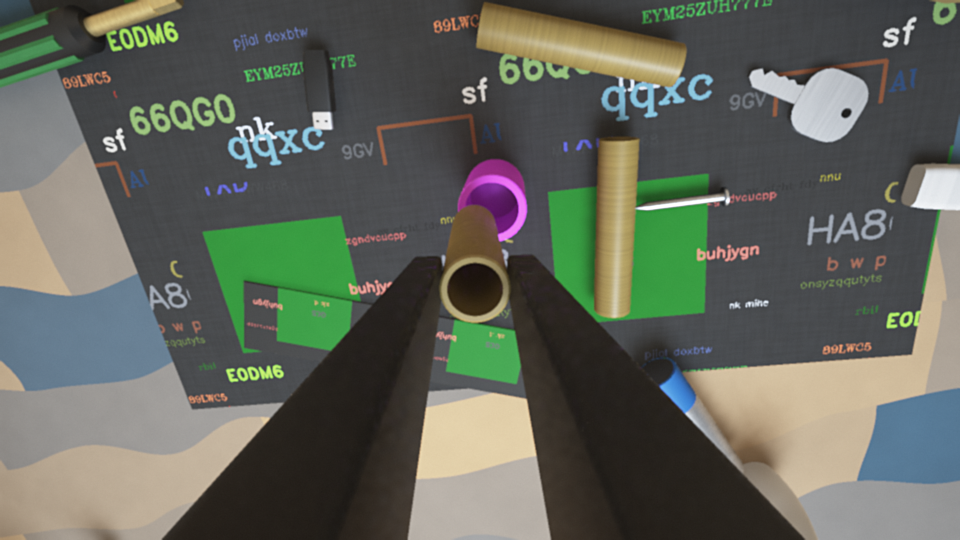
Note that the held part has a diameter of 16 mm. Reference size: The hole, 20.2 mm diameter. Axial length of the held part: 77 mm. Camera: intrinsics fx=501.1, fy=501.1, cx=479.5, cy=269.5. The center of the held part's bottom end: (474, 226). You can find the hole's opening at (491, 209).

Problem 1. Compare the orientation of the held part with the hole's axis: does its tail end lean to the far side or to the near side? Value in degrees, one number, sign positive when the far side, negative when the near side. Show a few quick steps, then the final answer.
Tip at (474, 226)
50 mm back along its center line: (474, 260)
If it were straight, that would be at (461, 276)
The difference has a component of 18.3 px to the near side
At about 3.37 px/mm, that's 18.3 / 3.37 = 5.4 mm
Its tail end leans asin(5.4 / 50) = 6° that way, so its tip points to the far side
Answer: -6

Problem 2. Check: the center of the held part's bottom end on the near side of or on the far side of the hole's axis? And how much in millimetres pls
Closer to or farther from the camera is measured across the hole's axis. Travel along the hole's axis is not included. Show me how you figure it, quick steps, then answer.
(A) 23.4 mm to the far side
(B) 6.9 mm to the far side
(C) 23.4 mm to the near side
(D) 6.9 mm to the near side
Tip at (474, 226), hole at (491, 209)
Gap along the axis ≈ 3.3 mm
Pushed straight in, it lands at (474, 223)
Its miss has a component of 17.9 px to the far side
Scale that way ≈ 2.59 px/mm
Offset = 17.9 / 2.59 = 6.9 mm
Answer: B

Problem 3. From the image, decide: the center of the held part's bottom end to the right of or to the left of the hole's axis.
left

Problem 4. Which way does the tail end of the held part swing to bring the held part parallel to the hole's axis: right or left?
left
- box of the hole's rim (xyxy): [465, 182, 519, 235]
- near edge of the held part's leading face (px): (478, 205)
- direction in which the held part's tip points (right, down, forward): [-0.01, -0.27, 0.96]
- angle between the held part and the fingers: 0 degrees
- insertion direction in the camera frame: [0.06, -0.36, 0.93]
